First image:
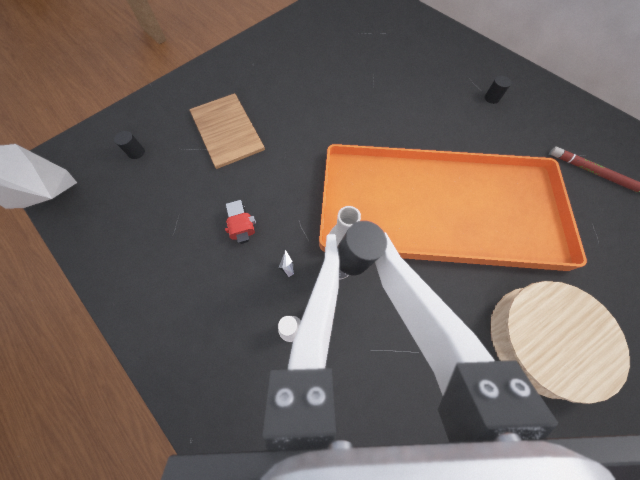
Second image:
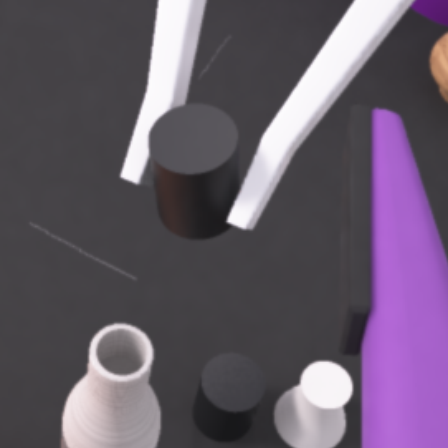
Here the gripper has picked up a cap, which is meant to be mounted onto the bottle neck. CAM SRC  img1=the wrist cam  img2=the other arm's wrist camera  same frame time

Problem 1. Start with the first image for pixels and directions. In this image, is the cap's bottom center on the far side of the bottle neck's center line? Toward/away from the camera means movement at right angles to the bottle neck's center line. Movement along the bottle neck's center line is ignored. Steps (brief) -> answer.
The first image: bottom at [351, 257], bottle neck at [349, 215]
The second image: bottom at [199, 206], bottle neck at [121, 352]
Let g be the gap along the axis, d the offset away from the first image's camera, and s the offset to the right in the first image
s ≈ 7.0 mm
In the first image it looks -21.9 mm out along the axis: 0.47 g + 0.88 d - 0.04 s = -21.9
In the second image it looks 36.2 mm out along the axis: 0.44 g - 0.74 d + 0.51 s = 36.2
Solving: g = 17.3 mm, d = -33.8 mm
Answer: no
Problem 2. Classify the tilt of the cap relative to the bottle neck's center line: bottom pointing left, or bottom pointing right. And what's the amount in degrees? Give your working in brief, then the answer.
Bottom at [351, 257]
20 mm back along its center line: [363, 243]
If it were straight, that would be at [355, 244]
The difference has a component of 7.5 px right
At about 2.13 px/mm, that's 7.5 / 2.13 = 3.5 mm
Its tail end leans asin(3.5 / 20) = 10° that way, so its bottom points left
Answer: 10° left
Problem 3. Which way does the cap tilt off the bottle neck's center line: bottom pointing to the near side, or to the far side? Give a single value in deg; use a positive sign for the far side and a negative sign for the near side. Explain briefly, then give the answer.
Bottom at [351, 257]
20 mm back along its center line: [363, 243]
If it were straight, that would be at [355, 244]
The difference has a component of 2.5 px to the far side
At about 1.94 px/mm, that's 2.5 / 1.94 = 1.3 mm
Its tail end leans asin(1.3 / 20) = 4° that way, so its bottom points to the near side
Answer: -4
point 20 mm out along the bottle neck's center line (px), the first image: [352, 199]
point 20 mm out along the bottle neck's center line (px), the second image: [127, 312]
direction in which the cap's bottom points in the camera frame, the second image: [0.14, 0.57, 0.81]
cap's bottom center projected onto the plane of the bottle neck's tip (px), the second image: [191, 243]
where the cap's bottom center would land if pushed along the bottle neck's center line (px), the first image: [348, 267]
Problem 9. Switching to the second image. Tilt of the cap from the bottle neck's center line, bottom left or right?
right
